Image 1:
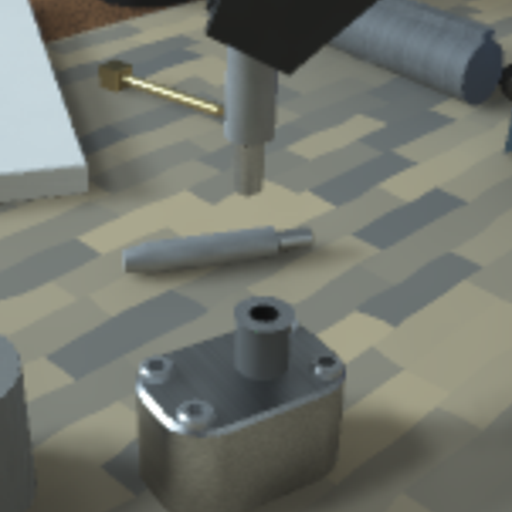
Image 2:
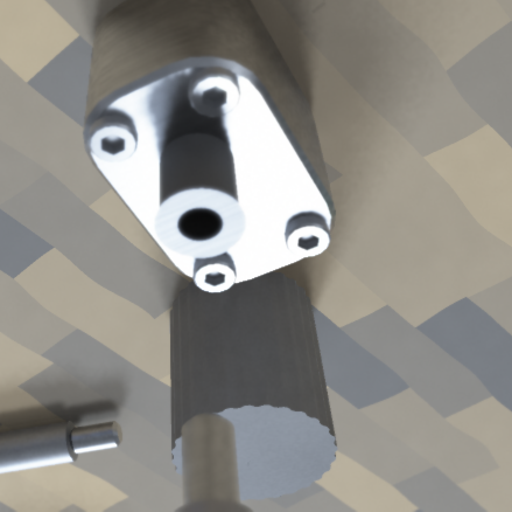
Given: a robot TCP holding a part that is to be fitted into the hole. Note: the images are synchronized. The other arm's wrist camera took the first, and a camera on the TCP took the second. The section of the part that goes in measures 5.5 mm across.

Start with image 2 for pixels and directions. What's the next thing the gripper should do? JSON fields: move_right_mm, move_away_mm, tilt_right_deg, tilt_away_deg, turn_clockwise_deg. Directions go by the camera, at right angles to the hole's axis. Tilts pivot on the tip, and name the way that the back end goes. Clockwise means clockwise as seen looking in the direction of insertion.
{"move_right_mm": 0.3, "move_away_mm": -4.1, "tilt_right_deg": 0, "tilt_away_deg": 0, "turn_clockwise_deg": 0}
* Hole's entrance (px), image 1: [264, 313]
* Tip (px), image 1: [247, 191]
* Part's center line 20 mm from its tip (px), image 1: [251, 86]
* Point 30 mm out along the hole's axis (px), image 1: [271, 172]
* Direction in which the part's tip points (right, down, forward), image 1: [-0.07, 0.87, 0.48]
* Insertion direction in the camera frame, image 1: [-0.07, 0.87, 0.48]
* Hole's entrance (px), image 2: [200, 224]
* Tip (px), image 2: [207, 424]
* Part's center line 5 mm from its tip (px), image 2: [209, 467]
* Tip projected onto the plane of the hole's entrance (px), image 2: [198, 247]
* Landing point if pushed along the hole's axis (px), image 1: [242, 313]
